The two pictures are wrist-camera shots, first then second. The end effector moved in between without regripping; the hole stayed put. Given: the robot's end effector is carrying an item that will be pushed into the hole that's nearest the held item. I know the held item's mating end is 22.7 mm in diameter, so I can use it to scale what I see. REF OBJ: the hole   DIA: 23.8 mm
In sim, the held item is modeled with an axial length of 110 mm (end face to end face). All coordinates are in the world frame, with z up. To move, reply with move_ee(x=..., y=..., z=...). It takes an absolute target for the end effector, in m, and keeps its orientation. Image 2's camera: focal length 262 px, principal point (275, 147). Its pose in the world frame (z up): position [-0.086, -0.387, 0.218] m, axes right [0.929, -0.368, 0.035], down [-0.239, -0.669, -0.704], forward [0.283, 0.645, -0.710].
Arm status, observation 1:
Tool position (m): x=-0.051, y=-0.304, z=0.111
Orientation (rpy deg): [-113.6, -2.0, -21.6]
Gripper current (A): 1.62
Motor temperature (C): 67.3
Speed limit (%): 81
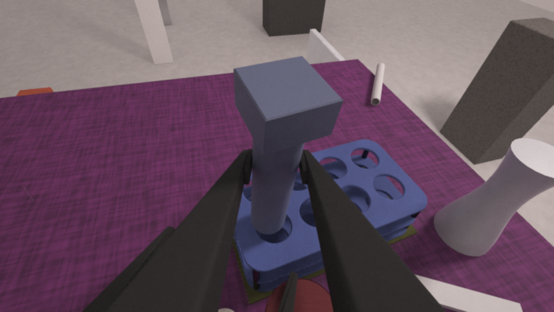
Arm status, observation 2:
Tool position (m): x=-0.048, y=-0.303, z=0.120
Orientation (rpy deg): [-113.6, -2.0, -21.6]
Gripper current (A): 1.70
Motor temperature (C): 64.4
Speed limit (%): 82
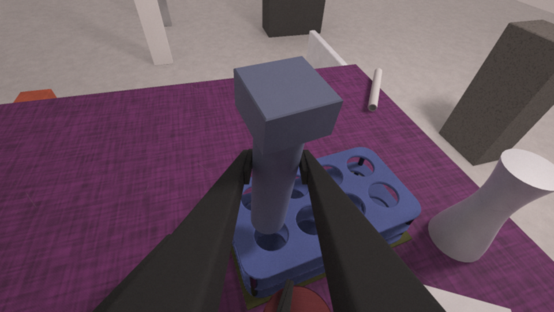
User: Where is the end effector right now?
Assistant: x=-0.048, y=-0.303, z=0.120
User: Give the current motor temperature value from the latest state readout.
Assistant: 64.4 C
